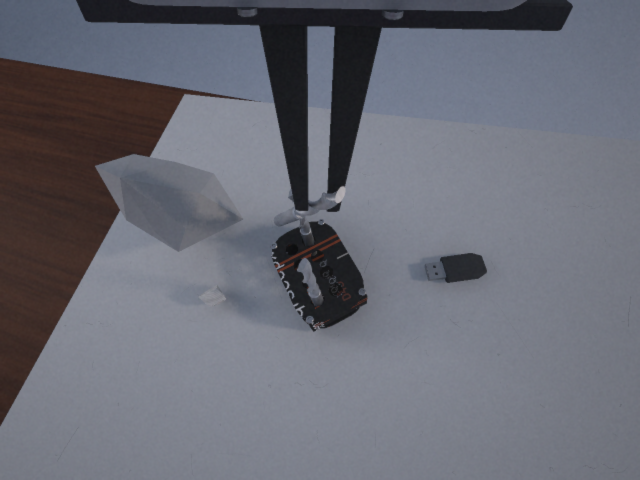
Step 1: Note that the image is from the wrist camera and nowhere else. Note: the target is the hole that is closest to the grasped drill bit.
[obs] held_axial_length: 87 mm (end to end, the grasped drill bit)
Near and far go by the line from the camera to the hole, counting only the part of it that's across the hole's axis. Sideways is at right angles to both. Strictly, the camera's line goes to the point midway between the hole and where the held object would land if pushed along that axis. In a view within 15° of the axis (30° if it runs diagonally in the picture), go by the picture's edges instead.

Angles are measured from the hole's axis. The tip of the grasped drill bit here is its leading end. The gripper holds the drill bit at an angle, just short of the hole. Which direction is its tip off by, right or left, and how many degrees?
Left, 17 degrees
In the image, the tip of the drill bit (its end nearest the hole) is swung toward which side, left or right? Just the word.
left
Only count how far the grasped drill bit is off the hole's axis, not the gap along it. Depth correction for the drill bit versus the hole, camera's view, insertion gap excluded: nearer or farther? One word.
nearer
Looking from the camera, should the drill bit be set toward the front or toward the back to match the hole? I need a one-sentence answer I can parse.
It should be set toward the front.
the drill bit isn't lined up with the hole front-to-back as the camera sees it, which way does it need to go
forward, toward the camera
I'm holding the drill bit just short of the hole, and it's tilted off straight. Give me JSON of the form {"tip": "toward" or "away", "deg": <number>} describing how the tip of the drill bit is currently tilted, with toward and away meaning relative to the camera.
{"tip": "away", "deg": 31}
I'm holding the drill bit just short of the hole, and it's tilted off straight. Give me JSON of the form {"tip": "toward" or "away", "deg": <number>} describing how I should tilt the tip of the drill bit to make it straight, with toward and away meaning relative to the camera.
{"tip": "toward", "deg": 31}
